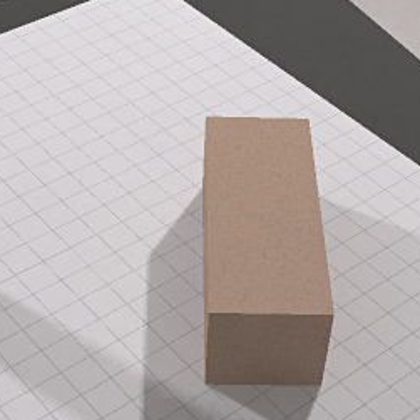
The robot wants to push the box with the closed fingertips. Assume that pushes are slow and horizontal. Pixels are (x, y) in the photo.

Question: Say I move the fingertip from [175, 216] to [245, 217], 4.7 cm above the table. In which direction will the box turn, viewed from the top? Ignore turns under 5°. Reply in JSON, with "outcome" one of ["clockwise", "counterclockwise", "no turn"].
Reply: {"outcome": "no turn"}
